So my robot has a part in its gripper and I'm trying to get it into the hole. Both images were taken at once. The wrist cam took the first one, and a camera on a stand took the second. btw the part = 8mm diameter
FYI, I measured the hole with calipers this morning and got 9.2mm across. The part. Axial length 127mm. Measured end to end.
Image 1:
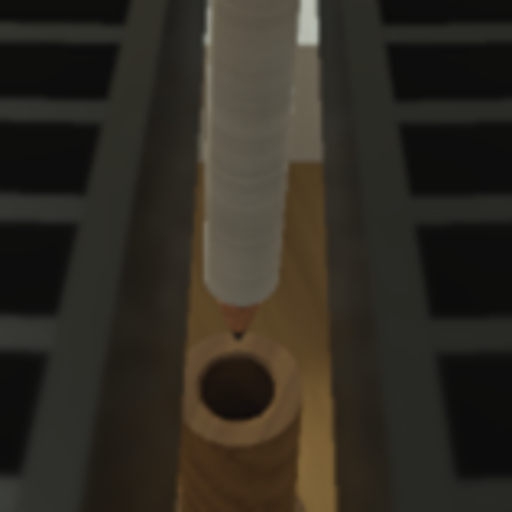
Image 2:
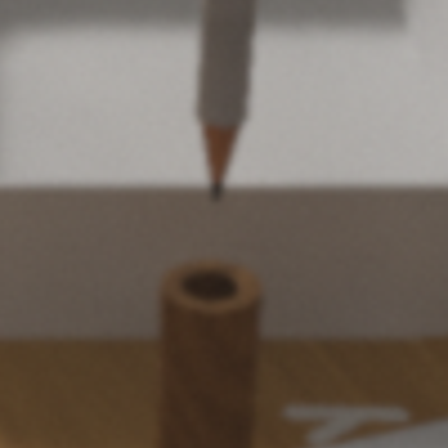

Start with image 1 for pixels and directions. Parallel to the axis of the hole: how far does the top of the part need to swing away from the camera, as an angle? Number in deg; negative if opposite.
-1
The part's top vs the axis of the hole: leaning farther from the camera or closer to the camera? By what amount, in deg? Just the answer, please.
farther, 1 deg
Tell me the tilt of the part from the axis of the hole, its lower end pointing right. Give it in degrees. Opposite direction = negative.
-1
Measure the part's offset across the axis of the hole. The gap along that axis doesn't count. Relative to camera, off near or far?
Near
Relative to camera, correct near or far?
Far
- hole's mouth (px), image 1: (237, 387)
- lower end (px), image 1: (238, 338)
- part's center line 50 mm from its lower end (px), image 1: (251, 70)
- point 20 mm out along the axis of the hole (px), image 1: (238, 309)
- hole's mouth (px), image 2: (211, 285)
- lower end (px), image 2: (215, 200)
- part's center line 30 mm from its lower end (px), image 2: (228, 19)
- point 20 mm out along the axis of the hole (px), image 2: (216, 171)
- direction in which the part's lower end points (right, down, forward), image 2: [-0.05, 0.89, 0.46]
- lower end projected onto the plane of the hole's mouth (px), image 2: (212, 290)
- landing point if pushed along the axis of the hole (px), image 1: (237, 399)
